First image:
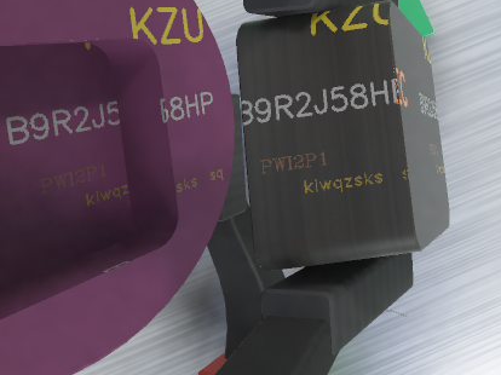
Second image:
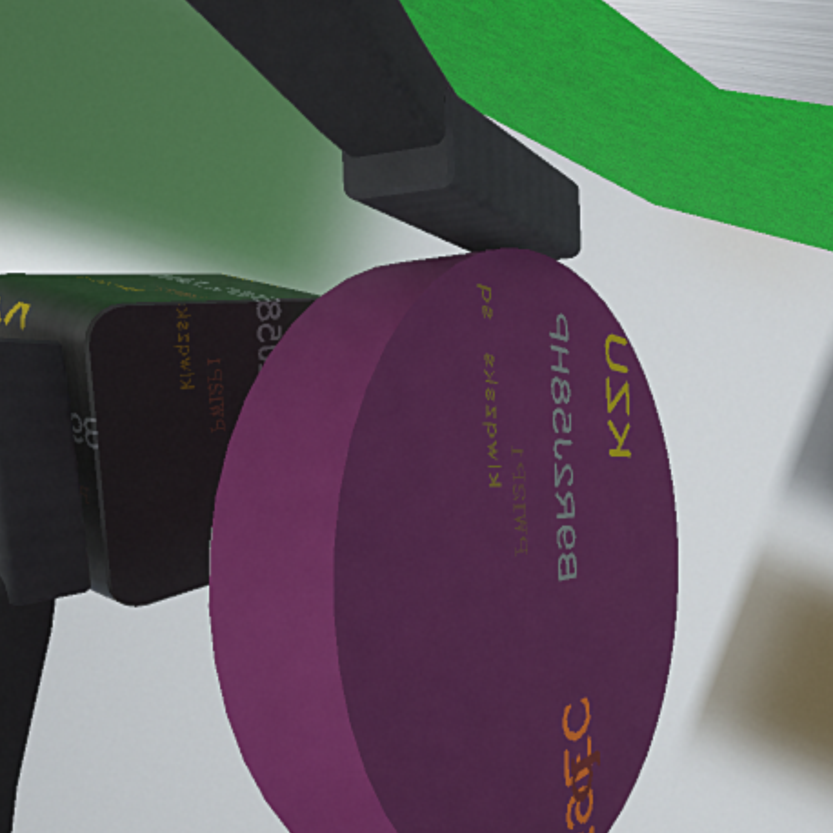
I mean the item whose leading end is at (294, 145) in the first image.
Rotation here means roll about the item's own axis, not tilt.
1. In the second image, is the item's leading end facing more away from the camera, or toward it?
Toward

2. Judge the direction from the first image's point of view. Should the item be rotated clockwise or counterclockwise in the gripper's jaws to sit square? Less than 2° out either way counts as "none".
Counterclockwise
